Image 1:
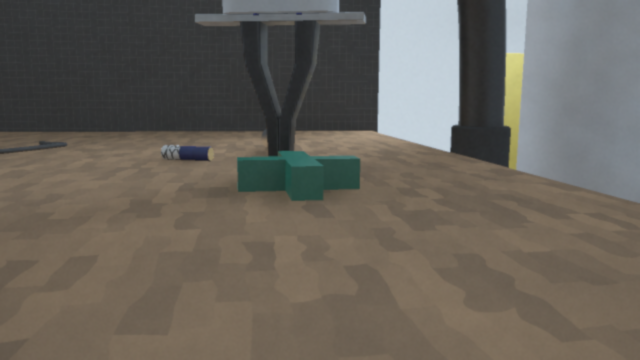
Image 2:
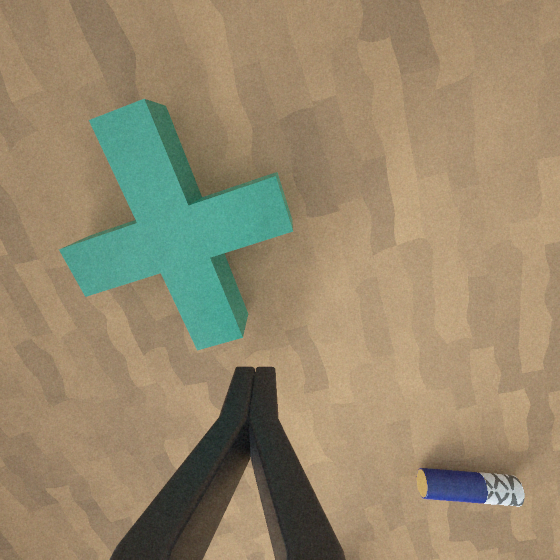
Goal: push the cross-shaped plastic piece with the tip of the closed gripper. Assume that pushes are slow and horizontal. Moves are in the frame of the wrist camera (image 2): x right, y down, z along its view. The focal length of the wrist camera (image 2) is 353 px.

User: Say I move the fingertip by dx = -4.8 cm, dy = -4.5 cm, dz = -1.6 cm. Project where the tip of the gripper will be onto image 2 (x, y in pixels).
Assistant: (133, 287)

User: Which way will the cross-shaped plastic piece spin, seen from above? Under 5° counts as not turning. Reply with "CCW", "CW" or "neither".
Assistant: CW

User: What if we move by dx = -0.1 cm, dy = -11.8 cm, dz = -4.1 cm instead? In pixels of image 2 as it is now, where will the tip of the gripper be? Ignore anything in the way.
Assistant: (242, 64)
